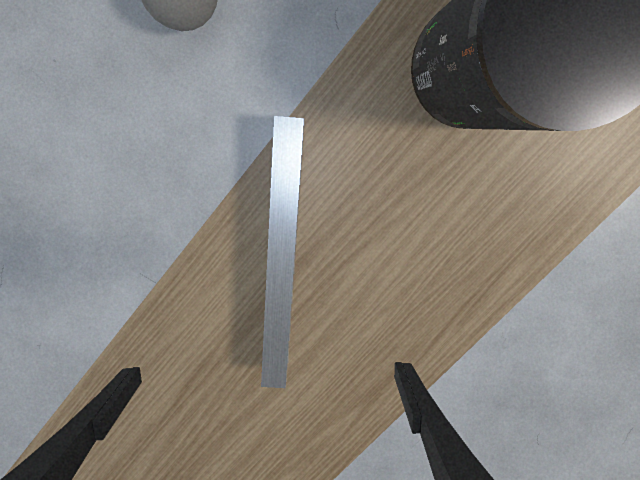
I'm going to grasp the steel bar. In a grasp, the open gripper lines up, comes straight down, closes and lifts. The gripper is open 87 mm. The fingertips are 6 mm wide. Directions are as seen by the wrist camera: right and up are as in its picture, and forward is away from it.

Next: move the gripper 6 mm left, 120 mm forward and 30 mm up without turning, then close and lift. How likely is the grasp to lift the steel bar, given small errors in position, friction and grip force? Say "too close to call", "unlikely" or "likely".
likely

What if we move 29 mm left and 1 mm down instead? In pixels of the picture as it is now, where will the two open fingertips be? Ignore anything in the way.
(57, 376) and (310, 371)

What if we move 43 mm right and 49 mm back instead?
(237, 444) and (620, 436)

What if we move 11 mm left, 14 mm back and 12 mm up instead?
(86, 348) and (367, 343)

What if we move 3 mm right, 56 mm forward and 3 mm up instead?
(198, 329) and (380, 325)

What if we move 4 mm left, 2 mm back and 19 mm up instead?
(127, 320) and (383, 315)

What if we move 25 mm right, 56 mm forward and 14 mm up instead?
(244, 308) and (425, 304)
